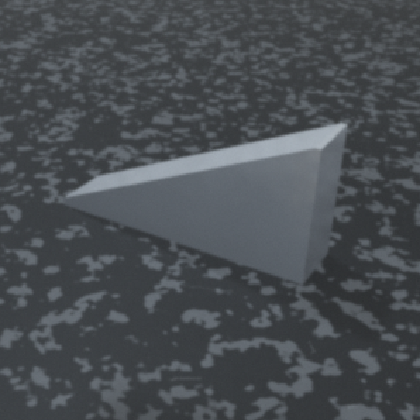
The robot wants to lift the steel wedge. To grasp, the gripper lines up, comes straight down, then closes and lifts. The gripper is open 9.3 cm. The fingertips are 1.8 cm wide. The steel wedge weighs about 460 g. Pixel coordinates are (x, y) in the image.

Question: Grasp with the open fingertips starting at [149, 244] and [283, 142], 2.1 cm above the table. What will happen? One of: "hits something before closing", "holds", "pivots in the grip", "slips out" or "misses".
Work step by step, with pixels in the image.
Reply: Way in: clear.
The fingers overlap it by 1.6 cm from their tips.
Width at the pads: 2.2 cm
Once gripped, the pads press on it head-on.
Weight: about 460 g
Center of mass: [226, 198], 0.0 cm horizontally from the middle of where it's gripped
The pads can hold that.
Answer: holds
